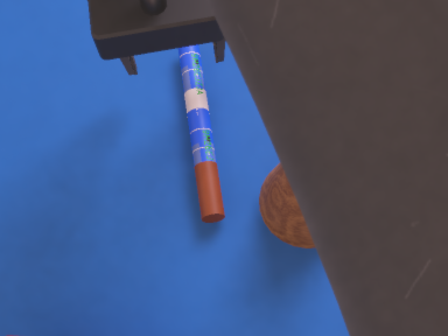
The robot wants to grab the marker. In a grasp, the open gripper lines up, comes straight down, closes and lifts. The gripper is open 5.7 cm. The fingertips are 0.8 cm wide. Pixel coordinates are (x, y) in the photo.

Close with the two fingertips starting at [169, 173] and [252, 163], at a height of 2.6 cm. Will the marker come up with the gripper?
No
